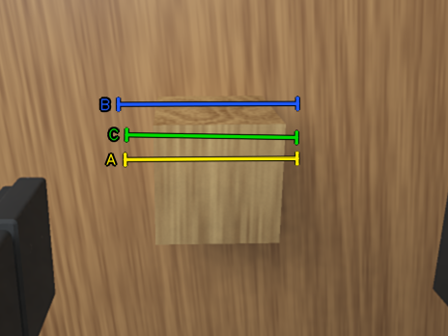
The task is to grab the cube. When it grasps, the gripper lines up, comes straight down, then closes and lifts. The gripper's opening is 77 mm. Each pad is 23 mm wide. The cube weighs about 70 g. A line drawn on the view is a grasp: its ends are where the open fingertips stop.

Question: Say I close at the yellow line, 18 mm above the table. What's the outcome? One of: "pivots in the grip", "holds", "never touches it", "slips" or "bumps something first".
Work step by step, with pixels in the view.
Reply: Open fingertips: (125, 159) and (297, 158)
Way in: clear.
The fingers overlap it by 31 mm from their tips.
Width at the pads: 48 mm
Once gripped, the pads press on it head-on.
Weight: about 70 g
Center of mass: (213, 163), 1 mm horizontally from the middle of where it's gripped
The pads can hold that.
Answer: holds
